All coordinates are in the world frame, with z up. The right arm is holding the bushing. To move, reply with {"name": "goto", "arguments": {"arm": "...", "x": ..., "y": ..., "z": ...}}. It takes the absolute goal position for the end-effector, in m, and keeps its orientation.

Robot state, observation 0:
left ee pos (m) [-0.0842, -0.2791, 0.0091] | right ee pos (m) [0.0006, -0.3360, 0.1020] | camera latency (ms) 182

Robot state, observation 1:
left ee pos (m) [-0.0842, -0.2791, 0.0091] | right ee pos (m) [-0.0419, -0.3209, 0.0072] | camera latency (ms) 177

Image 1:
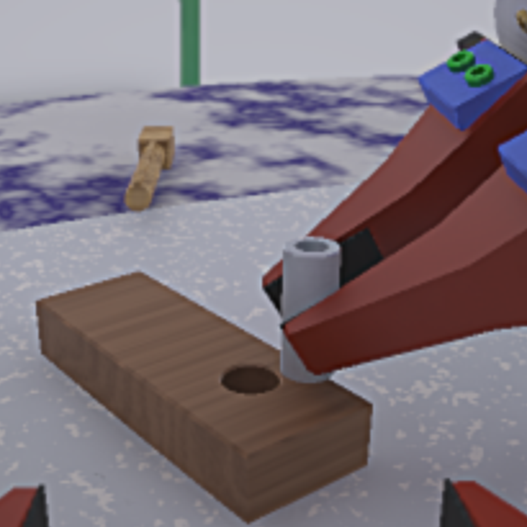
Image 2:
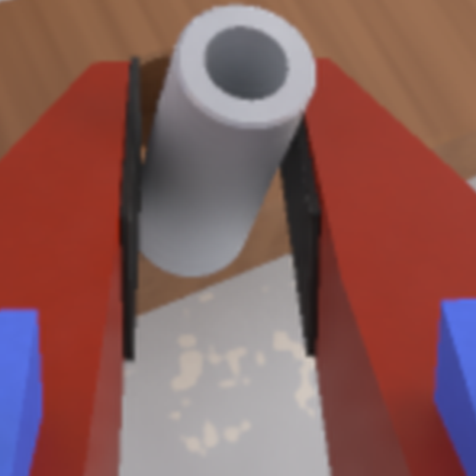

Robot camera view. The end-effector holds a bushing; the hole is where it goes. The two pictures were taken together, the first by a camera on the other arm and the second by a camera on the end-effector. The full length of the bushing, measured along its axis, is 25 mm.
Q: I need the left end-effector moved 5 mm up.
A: {"name": "goto", "arguments": {"arm": "left", "x": -0.0842, "y": -0.2791, "z": 0.0141}}

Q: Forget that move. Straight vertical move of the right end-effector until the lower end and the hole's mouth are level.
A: {"name": "goto", "arguments": {"arm": "right", "x": -0.0419, "y": -0.3209, "z": 0.0071}}
